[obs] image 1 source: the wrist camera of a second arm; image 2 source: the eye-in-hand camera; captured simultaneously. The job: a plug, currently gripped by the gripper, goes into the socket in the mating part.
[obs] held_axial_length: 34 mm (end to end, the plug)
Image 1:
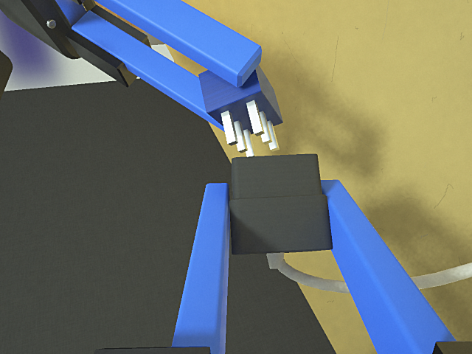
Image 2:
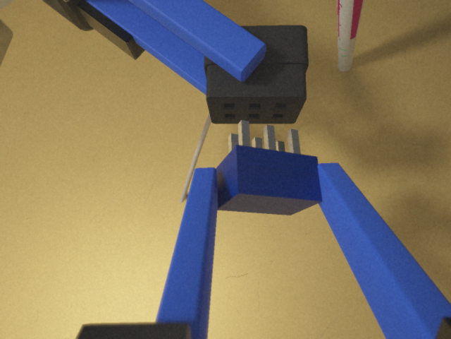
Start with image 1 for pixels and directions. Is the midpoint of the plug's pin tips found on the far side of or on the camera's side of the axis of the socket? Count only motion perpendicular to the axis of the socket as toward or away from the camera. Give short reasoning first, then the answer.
Image 1: leading end at (255, 146), socket at (268, 171)
Image 2: leading end at (262, 133), socket at (254, 111)
Let g be the gap along the axis, d the offset away from image 1's camera, and s the offset to the right in image 1
s ≈ -5.0 mm
In image 1 it looks 11.5 mm out along the axis: 0.97 g - 0.26 d = 11.5
In image 2 it looks 3.6 mm across the axis (right is positive): 0.99 d - 0.16 s = 3.6
Solving: g = 12.6 mm, d = 2.8 mm
Final answer: Far side

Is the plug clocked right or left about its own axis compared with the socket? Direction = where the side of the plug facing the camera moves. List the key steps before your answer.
Across its leading end, its midline runs from (239, 152) to (271, 140)
Matched to the socket, that would run from (238, 150) to (272, 143)
So it's rolled about 23° left
Final answer: Left

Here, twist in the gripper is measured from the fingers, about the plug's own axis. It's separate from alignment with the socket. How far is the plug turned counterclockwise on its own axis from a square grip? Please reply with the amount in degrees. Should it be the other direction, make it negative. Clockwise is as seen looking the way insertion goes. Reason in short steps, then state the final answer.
Across its leading end, its midline runs from (239, 152) to (271, 140)
Square in the fingers, that would run from (238, 150) to (272, 143)
So it's rolled about 23° clockwise
Final answer: -23

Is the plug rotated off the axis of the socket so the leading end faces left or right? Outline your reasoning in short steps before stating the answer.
Leading end at (255, 146)
30 mm back along its center line: (241, 89)
If it were straight, that would be at (251, 86)
The difference has a component of 10.3 px left
At about 2.11 px/mm, that's 10.3 / 2.11 = 4.9 mm
Its tail end leans asin(4.9 / 30) = 9° that way, so its leading end points right
Final answer: Right

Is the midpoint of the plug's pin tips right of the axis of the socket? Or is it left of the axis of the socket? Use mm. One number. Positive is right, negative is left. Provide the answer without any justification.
-5.0

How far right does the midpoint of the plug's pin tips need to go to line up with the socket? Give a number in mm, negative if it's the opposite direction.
5.0

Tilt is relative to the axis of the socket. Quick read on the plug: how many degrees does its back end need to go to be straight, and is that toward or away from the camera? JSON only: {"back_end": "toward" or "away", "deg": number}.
{"back_end": "toward", "deg": 2}

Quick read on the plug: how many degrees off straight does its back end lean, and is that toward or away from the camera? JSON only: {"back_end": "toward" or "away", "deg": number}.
{"back_end": "away", "deg": 2}
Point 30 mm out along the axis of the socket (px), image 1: (263, 107)
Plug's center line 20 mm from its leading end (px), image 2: (265, 174)
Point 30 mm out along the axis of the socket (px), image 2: (254, 172)
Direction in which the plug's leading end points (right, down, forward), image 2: [-0.02, -0.93, 0.38]
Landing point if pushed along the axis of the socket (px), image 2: (262, 107)
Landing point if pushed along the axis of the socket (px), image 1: (257, 173)

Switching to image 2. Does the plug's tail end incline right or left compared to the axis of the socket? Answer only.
Right

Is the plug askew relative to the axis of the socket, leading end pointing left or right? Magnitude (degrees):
3° left
